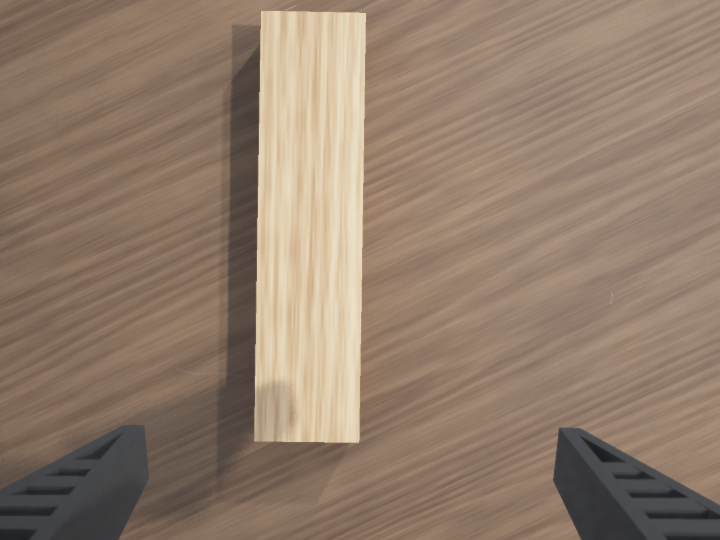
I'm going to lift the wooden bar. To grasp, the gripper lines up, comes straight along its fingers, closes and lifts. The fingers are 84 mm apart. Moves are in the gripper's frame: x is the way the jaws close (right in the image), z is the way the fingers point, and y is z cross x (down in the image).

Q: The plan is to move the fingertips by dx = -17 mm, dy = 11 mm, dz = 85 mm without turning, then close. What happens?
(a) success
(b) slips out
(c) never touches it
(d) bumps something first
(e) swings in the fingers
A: c

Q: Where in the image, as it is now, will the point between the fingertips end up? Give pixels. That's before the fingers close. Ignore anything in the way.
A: (305, 342)
